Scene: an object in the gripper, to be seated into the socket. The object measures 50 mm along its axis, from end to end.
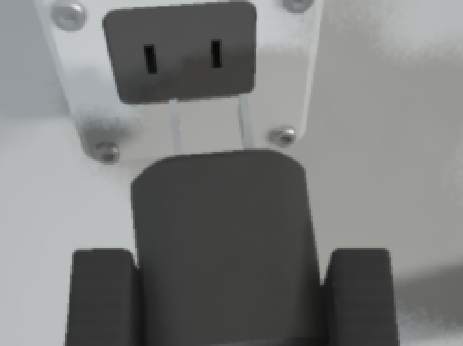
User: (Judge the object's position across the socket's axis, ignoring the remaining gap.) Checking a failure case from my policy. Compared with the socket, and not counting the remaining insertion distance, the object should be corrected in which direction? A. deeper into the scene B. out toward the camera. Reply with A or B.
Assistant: A
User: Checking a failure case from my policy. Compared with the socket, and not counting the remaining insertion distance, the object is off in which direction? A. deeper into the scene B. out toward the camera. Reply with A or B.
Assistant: B
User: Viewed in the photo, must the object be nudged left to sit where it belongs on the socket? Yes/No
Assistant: Yes
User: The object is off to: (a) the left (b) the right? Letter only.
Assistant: b
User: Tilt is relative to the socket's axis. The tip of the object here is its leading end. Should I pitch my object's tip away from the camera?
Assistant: Yes.
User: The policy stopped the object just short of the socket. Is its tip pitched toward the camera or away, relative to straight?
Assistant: Its tip is pitched toward the camera.
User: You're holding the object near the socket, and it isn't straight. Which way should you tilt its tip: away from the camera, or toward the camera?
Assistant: away
